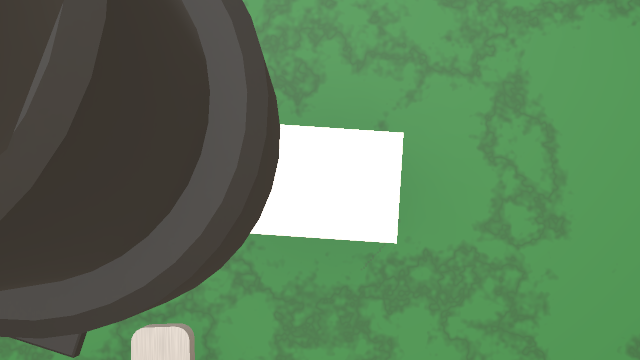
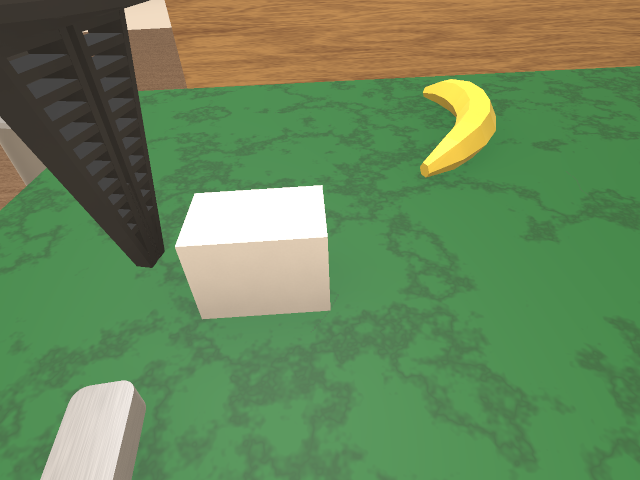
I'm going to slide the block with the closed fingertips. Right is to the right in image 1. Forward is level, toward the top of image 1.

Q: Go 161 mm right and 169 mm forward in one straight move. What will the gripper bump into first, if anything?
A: The block
